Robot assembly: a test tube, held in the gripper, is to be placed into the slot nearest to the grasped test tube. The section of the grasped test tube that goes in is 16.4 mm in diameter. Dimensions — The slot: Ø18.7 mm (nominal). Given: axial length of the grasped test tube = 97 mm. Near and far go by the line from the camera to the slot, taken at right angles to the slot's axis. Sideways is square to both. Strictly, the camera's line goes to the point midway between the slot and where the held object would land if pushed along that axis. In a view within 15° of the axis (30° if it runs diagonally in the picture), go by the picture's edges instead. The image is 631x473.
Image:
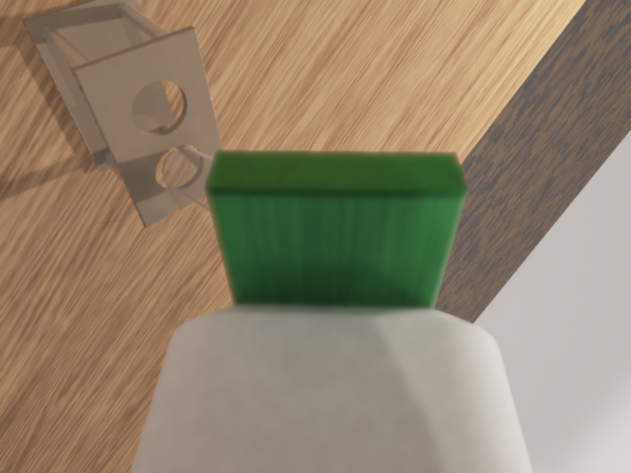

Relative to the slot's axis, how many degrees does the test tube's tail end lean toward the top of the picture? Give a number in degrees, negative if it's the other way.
+9
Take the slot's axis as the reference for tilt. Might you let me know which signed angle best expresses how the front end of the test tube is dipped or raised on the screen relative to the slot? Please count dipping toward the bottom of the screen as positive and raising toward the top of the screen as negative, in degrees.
+9°
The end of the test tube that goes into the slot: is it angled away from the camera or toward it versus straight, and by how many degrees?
Away from the camera, 12°
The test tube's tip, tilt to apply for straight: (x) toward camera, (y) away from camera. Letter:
x
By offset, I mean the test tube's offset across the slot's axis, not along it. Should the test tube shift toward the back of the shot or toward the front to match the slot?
Toward the back
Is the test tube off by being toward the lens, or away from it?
Toward the lens, 1 mm.
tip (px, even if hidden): (182, 169)
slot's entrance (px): (180, 169)
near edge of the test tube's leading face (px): (168, 156)
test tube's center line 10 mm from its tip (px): (196, 176)
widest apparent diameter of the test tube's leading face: 41 px
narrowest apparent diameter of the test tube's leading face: 37 px
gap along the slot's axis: 2 mm
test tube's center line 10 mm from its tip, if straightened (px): (197, 183)
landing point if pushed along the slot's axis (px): (180, 166)
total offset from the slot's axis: 1 mm
